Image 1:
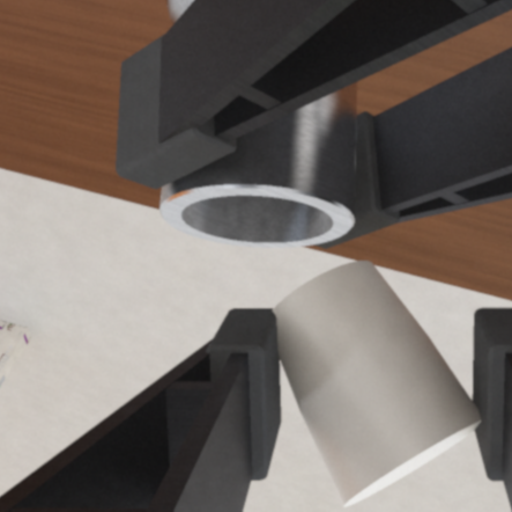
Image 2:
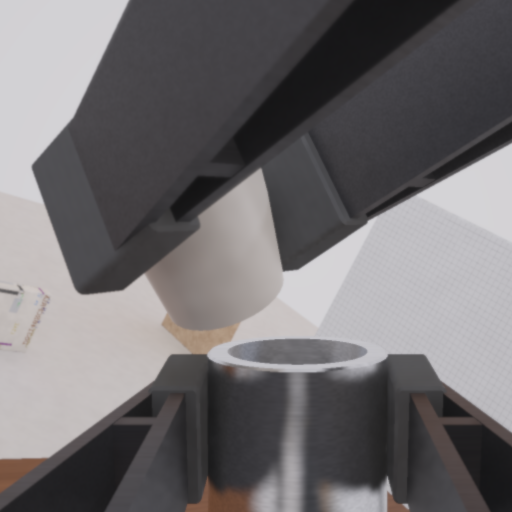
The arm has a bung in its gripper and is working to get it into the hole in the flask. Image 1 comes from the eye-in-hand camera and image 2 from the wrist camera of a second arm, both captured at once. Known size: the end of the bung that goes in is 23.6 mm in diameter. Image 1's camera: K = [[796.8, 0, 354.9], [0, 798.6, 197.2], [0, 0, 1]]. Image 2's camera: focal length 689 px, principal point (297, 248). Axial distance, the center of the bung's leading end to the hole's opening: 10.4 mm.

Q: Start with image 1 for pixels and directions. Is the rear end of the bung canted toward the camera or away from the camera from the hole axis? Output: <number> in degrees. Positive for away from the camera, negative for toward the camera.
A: -8
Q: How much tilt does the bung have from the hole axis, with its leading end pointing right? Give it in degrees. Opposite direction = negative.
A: -30
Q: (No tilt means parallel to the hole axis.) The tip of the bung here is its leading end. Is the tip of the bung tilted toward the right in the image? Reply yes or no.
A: no
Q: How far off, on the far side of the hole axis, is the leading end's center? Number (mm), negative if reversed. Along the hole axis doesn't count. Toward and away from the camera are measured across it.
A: +6.3
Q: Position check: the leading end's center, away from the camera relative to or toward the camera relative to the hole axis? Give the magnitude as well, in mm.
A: 6.3 mm away
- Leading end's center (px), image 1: (321, 295)
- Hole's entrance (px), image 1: (258, 221)
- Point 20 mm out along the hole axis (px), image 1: (250, 345)
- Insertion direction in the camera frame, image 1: [0.02, -0.94, 0.34]
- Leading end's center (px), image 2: (226, 293)
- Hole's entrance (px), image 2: (297, 350)
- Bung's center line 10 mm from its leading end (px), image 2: (207, 243)
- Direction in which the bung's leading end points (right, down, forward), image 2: [0.26, 0.84, 0.48]
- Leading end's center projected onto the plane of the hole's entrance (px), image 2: (226, 354)
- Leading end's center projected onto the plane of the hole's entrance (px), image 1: (323, 235)
